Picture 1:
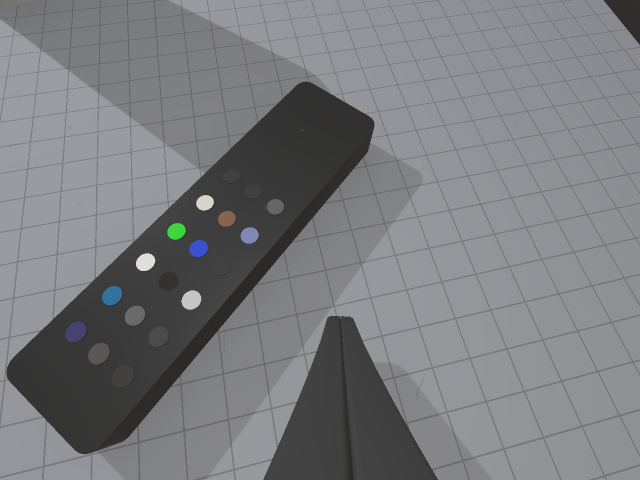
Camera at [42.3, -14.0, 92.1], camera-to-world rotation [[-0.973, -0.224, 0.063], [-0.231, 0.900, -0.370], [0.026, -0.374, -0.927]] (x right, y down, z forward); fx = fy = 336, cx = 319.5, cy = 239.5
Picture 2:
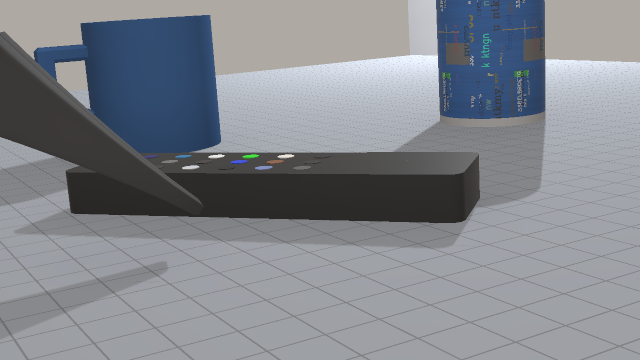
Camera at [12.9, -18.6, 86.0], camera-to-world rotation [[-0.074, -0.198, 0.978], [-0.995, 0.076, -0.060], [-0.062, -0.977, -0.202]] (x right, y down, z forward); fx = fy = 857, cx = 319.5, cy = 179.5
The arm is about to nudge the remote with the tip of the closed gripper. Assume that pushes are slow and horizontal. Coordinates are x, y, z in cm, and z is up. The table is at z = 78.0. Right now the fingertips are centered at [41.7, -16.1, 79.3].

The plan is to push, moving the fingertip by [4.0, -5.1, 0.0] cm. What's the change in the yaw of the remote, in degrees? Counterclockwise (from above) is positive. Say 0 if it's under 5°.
16
